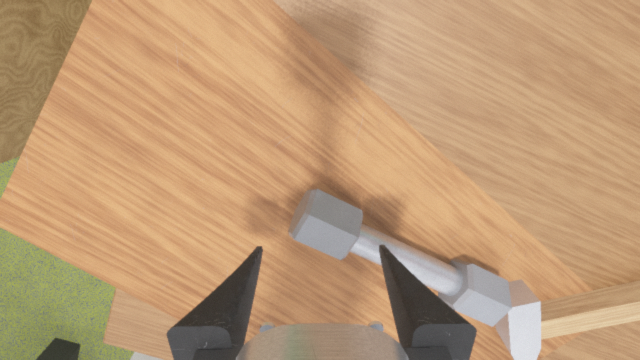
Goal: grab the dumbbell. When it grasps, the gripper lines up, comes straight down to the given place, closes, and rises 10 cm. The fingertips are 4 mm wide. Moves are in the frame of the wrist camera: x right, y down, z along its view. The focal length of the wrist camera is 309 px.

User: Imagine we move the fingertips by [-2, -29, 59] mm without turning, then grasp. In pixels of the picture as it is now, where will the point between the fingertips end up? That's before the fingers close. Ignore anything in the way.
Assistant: [318, 190]

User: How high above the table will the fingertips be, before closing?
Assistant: 19 mm

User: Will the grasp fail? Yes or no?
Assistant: Yes

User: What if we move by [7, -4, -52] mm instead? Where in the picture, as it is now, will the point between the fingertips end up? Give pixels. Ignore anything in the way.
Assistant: [339, 267]

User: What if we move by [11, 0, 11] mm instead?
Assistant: [340, 244]

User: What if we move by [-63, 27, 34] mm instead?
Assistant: [224, 277]

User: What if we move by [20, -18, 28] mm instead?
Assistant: [352, 209]

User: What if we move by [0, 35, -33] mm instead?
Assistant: [321, 344]

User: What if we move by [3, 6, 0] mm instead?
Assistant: [327, 259]

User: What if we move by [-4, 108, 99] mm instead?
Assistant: [316, 347]

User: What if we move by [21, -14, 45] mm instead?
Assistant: [351, 212]
